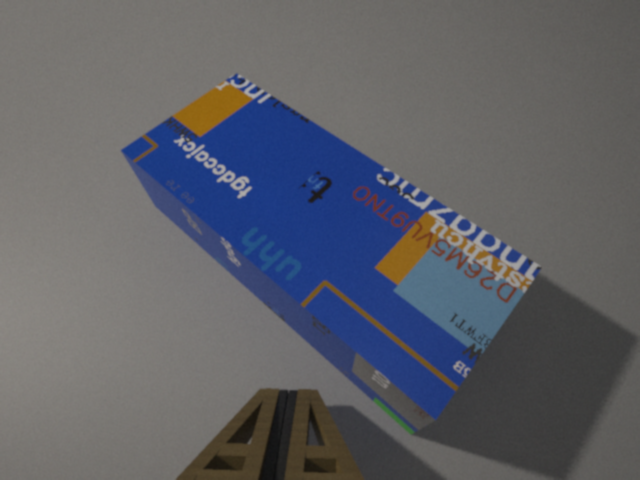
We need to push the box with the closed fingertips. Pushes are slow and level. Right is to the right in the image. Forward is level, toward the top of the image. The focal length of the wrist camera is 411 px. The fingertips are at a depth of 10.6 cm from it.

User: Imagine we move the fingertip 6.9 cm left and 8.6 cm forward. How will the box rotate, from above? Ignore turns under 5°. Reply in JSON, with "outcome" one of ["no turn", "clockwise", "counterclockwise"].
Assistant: {"outcome": "no turn"}

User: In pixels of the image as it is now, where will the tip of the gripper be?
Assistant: (109, 149)

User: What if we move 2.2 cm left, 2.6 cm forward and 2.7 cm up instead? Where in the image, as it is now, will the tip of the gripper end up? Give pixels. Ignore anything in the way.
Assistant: (192, 258)

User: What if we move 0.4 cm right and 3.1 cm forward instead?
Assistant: (307, 285)

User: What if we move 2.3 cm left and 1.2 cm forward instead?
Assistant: (206, 349)
